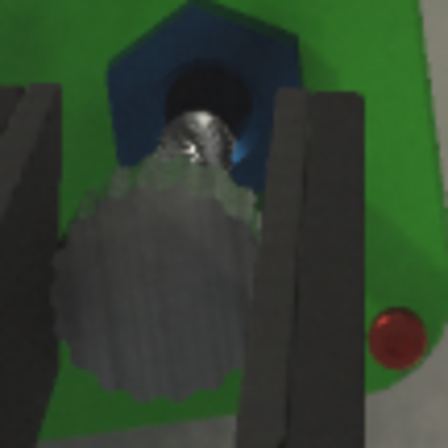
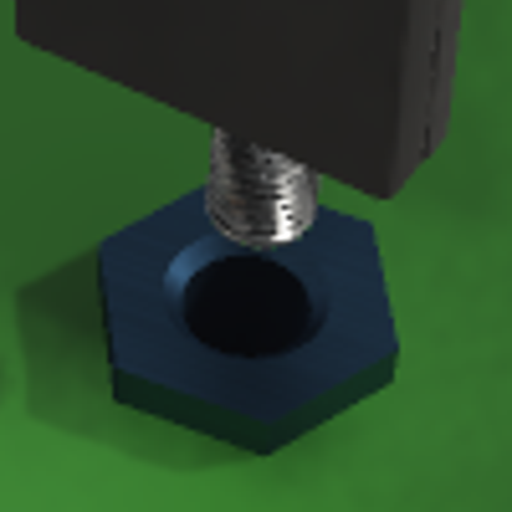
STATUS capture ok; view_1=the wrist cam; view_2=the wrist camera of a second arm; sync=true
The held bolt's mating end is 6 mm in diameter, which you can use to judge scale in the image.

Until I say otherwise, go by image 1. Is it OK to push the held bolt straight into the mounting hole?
Yes. It's lined up and straight, so push it straight in.

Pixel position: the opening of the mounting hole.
(207, 113)

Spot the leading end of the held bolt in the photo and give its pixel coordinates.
(196, 147)

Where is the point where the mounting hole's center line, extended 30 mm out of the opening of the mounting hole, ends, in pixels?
(163, 295)

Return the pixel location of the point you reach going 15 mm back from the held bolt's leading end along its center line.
(174, 237)

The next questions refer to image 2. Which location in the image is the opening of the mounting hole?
(247, 294)

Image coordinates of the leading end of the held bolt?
(260, 208)

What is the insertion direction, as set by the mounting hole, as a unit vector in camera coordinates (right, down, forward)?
[0.00, 0.57, 0.82]

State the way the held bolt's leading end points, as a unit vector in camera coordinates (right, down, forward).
[0.00, 0.57, 0.82]

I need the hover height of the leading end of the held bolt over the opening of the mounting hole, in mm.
7

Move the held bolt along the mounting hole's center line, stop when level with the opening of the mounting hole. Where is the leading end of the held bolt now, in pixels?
(251, 293)

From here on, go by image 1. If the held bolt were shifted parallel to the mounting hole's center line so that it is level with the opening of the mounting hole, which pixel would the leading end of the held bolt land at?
(205, 111)

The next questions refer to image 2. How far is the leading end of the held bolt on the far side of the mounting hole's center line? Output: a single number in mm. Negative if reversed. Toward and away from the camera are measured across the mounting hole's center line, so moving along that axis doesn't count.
0
